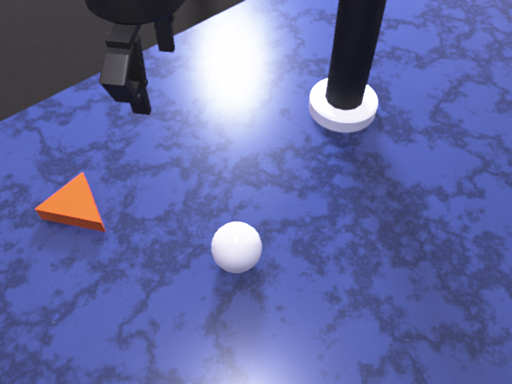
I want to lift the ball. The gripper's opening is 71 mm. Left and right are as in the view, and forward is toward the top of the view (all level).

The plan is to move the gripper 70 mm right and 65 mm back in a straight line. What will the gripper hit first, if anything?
Nothing
